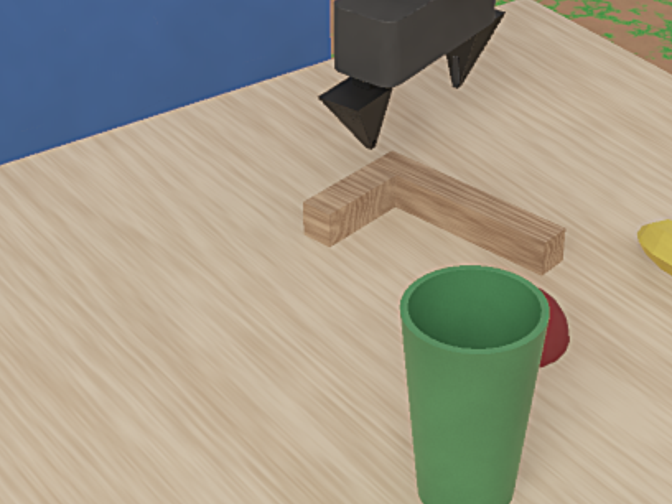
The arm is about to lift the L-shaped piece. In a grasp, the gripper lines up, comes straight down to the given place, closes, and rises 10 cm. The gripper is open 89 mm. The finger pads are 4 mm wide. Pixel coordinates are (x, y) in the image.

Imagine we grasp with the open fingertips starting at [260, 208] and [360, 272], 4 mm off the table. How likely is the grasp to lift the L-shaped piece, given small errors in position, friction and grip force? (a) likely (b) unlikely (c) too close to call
c
